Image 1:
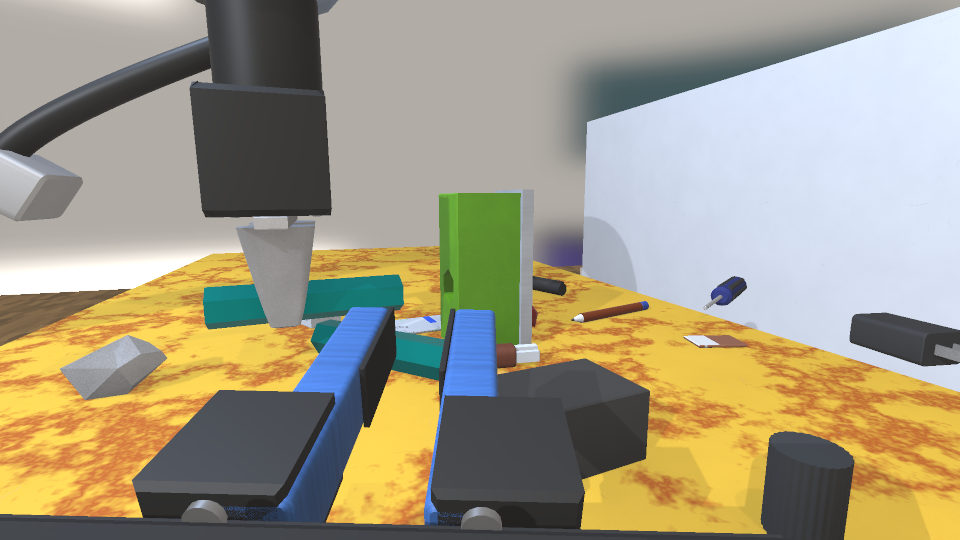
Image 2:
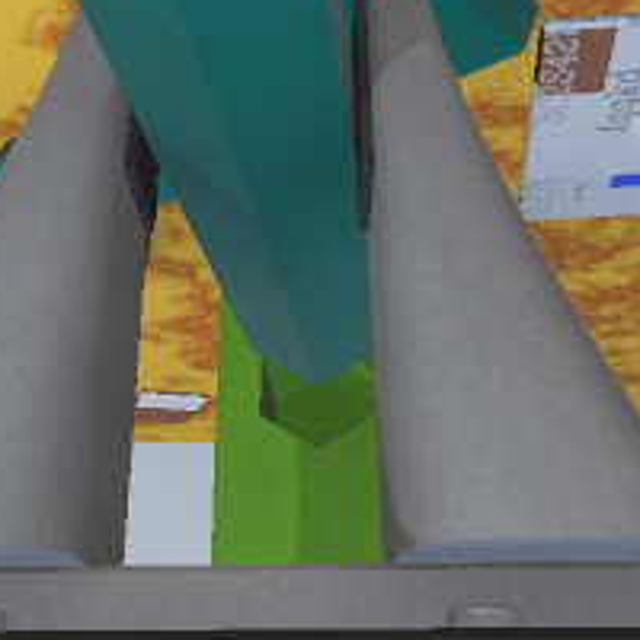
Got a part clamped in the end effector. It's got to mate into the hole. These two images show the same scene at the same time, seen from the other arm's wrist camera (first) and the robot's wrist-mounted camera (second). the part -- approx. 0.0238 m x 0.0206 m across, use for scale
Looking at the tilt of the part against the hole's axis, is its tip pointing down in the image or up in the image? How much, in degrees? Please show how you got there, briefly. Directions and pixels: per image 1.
Tip at (399, 292)
50 mm back along its center line: (318, 299)
If it were straight, that would be at (318, 298)
The difference has a component of 0.4 px down in the image
At about 1.65 px/mm, that's 0.4 / 1.65 = 0.2 mm
Its tail end leans asin(0.2 / 50) = 0° that way
Answer: 0°
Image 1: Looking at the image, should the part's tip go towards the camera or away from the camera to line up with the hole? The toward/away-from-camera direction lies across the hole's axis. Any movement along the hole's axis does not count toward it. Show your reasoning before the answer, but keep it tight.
Image 1: tip at (399, 292), hole at (448, 286)
Image 2: tip at (317, 311), hole at (317, 380)
Let g be the gap along the axis, d the offset away from image 1's camera, and s the offset downward in image 1
s ≈ 1.2 mm
In image 1 it looks 32.2 mm out along the axis: 0.95 g + 0.31 d = 32.2
In image 2 it looks 1.9 mm across the axis (right is positive): 1.0 d - 0.05 s = 1.9
Solving: g = 33.3 mm, d = 2.0 mm
Answer: Towards
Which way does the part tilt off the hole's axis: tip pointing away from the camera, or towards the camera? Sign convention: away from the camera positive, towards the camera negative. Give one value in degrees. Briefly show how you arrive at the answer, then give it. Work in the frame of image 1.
If it were straight, the part would be seen about 78° from end-on
It's seen about 75° from end-on
Its tail end leans 78 - 75 = 3° towards the camera, so its tip points away from the camera
Answer: 3
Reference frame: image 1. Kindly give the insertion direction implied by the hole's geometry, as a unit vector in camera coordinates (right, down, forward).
[0.93, -0.06, 0.37]
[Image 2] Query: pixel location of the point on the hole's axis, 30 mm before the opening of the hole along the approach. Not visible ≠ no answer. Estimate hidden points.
(308, 327)
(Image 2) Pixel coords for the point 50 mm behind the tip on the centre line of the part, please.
(276, 176)
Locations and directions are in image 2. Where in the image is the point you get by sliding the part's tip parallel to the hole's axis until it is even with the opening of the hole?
(326, 371)
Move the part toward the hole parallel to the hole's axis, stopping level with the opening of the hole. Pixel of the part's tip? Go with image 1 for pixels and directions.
(447, 288)
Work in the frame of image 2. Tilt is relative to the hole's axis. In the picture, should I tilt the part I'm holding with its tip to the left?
Yes
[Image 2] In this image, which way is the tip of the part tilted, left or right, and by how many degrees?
Right, 3 degrees
